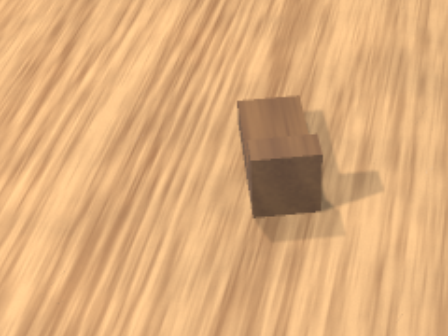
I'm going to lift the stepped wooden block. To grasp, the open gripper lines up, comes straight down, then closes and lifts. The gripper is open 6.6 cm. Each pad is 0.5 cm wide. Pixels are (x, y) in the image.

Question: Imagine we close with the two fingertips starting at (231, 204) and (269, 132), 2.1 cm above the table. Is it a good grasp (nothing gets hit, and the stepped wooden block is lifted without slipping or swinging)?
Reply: No
